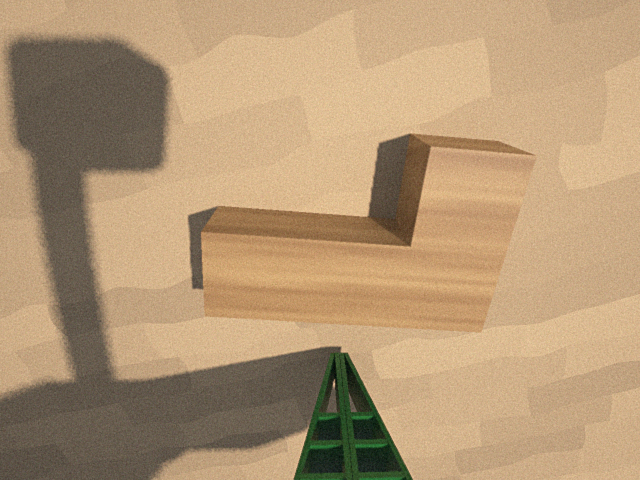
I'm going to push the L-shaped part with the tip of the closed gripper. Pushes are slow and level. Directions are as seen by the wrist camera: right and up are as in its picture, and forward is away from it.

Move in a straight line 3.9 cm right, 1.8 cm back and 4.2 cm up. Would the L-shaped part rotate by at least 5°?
Yes.

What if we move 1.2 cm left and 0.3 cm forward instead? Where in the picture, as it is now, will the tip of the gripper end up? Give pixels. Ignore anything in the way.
[309, 363]

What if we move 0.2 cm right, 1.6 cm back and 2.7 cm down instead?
[346, 455]
